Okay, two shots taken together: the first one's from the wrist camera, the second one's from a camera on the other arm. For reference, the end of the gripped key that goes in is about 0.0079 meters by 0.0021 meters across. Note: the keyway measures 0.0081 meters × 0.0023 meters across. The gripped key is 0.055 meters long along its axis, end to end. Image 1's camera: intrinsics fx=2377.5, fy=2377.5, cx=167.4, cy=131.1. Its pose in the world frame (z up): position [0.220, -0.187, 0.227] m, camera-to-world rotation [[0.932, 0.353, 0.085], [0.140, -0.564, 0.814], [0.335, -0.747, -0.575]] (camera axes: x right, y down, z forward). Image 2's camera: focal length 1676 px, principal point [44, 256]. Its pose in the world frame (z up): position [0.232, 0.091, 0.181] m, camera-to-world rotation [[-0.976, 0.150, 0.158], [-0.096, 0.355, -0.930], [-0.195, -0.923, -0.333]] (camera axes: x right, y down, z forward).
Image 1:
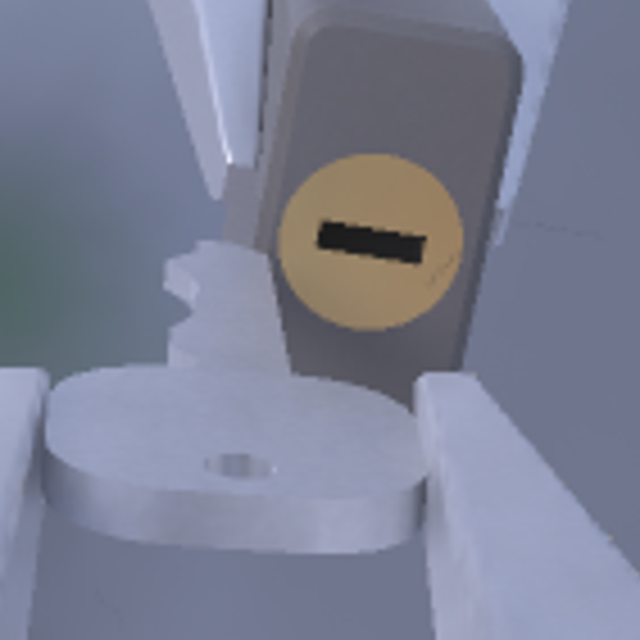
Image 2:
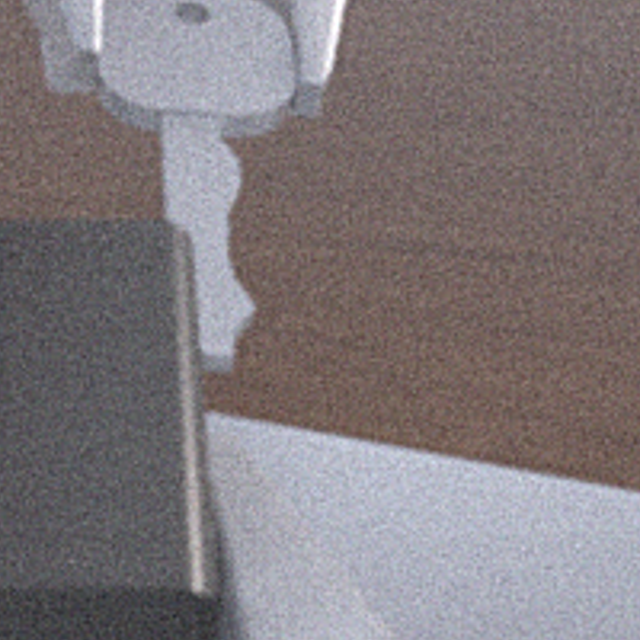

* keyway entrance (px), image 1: [370, 242]
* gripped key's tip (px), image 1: [212, 254]
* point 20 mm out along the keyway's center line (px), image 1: [392, 332]
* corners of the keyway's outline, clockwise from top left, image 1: [320, 219], [426, 237], [420, 265], [315, 247]
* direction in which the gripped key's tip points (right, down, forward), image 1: [-0.01, -0.21, 0.98]
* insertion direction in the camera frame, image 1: [0.01, -0.26, 0.97]
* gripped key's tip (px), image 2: [219, 364]
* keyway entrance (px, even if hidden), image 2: [88, 359]
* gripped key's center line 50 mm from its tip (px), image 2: [190, 25]
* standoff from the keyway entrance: 2 mm
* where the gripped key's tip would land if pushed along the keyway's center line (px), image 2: [220, 378]
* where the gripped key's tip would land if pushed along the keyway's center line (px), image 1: [212, 247]
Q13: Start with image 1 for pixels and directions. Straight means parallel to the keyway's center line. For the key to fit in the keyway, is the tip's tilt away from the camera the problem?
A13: Yes
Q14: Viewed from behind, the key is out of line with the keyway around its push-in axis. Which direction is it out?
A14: Counterclockwise
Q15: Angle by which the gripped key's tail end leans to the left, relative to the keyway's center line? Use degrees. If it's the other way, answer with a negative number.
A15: -1.4
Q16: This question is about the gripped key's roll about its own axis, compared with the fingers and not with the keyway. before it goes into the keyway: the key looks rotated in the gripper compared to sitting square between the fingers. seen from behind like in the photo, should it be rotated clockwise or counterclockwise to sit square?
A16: counterclockwise
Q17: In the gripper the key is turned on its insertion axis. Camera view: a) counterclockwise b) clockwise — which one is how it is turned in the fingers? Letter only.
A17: b
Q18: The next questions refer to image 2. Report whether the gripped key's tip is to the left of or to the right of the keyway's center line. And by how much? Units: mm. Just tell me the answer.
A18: right, 12 mm
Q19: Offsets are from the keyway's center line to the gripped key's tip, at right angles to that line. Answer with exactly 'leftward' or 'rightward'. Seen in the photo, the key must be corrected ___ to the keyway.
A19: leftward
